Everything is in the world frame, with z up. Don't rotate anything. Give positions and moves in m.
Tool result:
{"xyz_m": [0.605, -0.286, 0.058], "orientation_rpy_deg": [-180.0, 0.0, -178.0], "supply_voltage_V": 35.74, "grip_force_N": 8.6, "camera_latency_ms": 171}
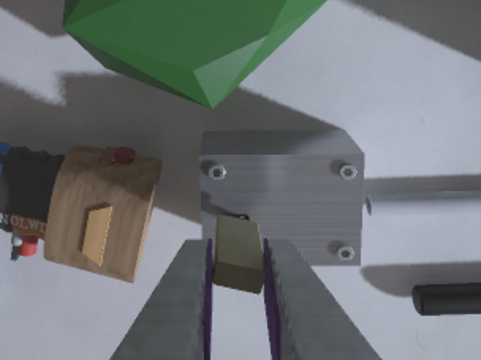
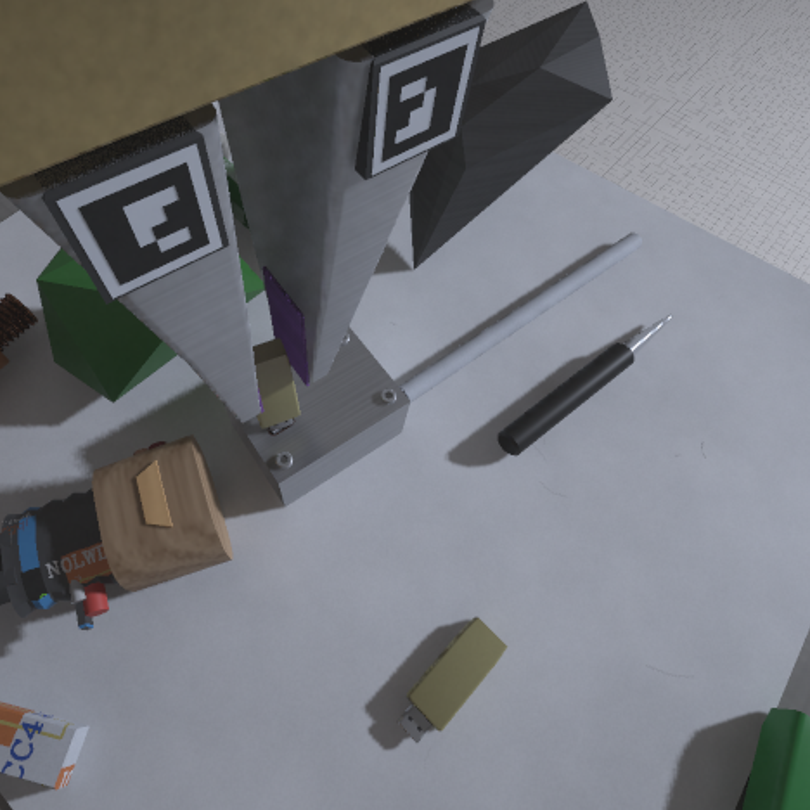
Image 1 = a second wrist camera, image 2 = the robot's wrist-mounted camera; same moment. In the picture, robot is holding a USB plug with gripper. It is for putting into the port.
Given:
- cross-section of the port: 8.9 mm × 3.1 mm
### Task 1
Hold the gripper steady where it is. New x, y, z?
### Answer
[0.605, -0.286, 0.058]

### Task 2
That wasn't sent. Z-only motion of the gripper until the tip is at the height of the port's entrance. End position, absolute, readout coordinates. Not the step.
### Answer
[0.605, -0.286, 0.058]
